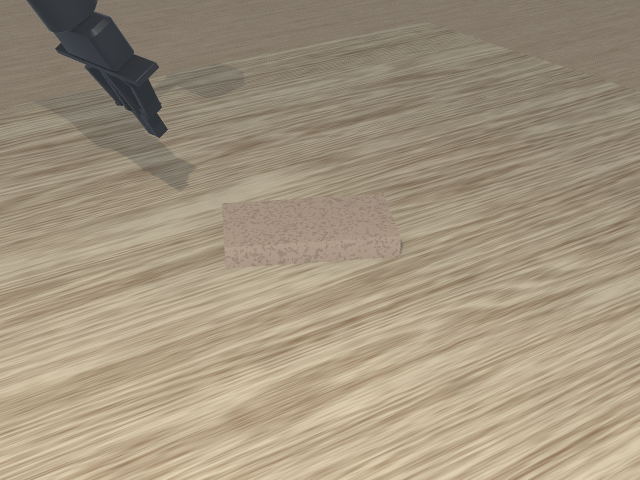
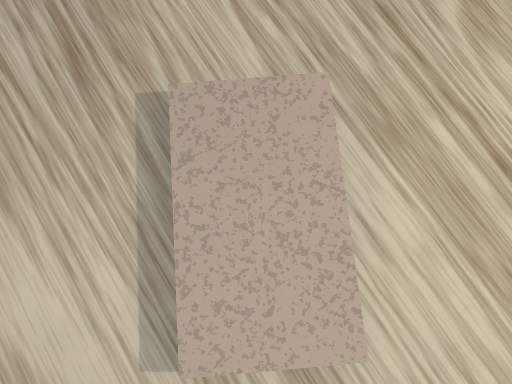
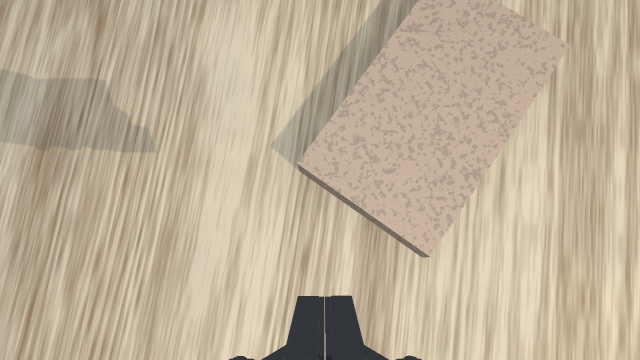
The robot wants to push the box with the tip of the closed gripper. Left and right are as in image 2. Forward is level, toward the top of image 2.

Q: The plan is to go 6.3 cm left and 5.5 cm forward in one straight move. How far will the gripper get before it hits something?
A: All the way
